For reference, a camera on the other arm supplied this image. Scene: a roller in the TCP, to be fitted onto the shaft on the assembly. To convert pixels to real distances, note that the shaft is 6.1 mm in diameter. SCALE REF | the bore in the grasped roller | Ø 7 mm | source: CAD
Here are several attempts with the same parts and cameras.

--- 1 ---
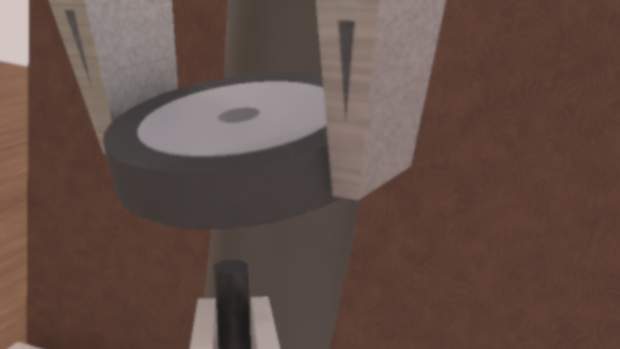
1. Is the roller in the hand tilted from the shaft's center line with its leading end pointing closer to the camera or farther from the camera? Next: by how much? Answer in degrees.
farther, 7 degrees
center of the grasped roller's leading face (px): (247, 168)

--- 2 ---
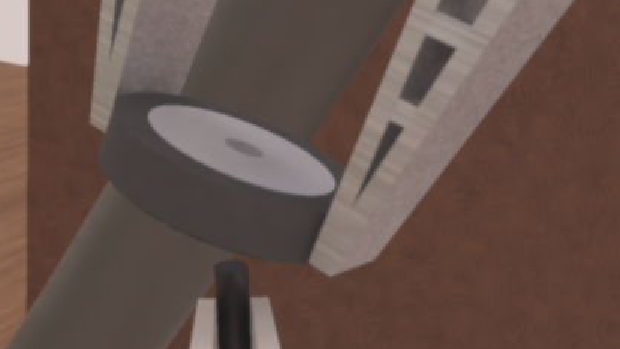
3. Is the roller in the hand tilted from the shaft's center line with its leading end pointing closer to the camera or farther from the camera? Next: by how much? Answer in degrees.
farther, 4 degrees
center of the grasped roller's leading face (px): (224, 197)

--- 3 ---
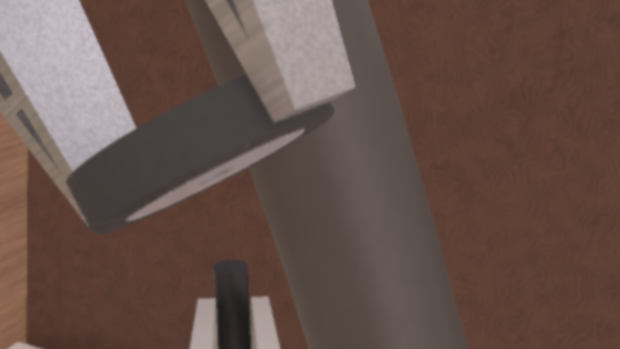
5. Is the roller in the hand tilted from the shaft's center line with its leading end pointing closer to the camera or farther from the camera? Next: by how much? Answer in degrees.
closer, 20 degrees
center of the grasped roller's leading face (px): (216, 176)

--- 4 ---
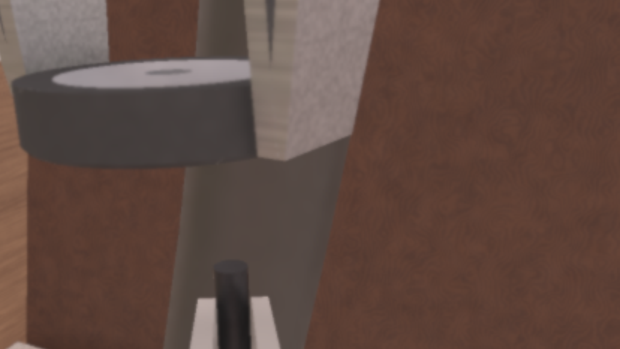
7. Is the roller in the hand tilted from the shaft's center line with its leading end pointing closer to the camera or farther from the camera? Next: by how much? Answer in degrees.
closer, 3 degrees
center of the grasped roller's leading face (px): (173, 136)

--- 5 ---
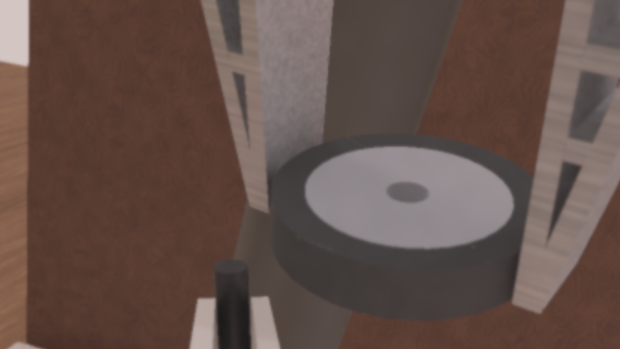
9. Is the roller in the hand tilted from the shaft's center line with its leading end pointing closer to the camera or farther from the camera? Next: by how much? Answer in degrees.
farther, 12 degrees
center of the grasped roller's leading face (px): (402, 241)

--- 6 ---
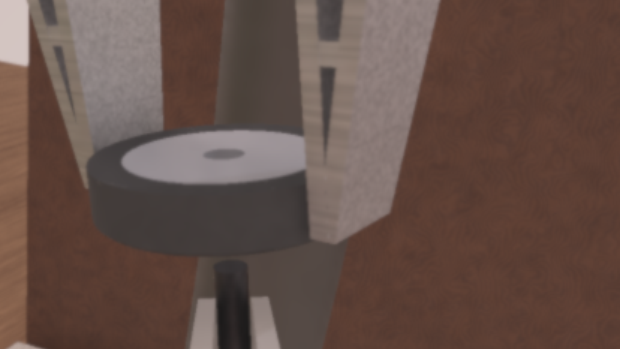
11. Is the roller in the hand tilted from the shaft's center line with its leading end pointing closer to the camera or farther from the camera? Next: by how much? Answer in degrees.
0 degrees
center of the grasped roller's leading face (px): (227, 209)

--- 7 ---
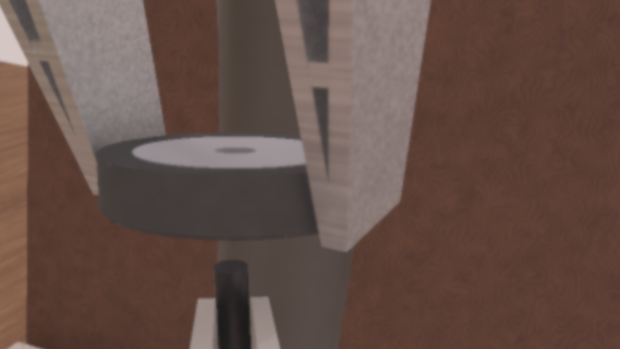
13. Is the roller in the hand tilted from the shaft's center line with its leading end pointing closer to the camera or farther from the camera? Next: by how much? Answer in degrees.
closer, 6 degrees
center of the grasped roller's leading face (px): (235, 207)

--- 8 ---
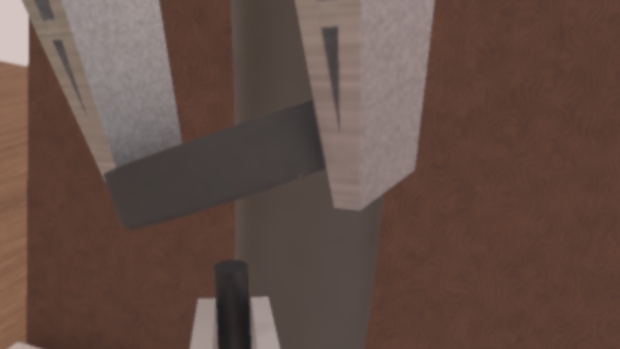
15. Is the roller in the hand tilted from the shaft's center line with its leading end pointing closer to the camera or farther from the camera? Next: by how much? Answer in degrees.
closer, 15 degrees
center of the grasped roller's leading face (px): (254, 186)
